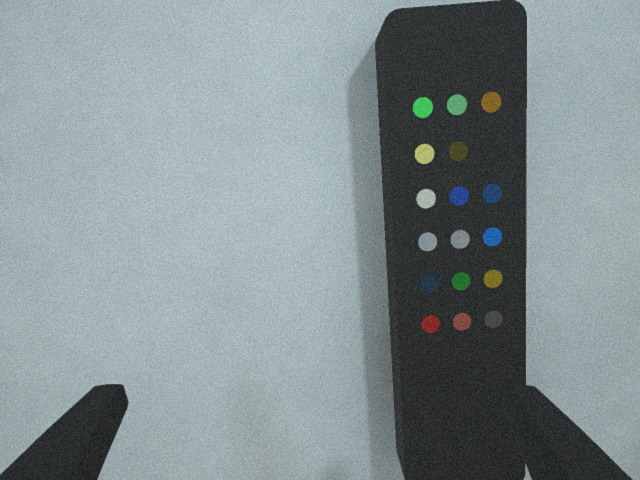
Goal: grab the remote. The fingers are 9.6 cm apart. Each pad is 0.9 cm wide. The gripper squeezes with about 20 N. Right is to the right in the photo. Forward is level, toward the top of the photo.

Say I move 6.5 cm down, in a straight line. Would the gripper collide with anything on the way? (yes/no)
yes

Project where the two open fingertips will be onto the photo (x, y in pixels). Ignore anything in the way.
(197, 310) and (434, 310)

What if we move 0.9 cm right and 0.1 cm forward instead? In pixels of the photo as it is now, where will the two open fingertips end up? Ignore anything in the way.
(160, 392) and (537, 392)
